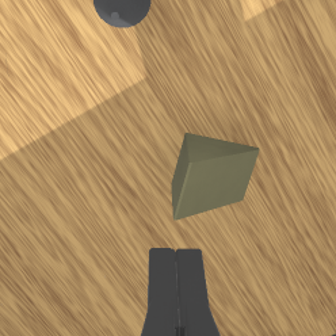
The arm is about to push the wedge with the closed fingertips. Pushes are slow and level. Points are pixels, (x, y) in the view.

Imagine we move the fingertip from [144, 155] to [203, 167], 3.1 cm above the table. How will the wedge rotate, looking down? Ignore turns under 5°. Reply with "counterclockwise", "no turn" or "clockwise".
clockwise
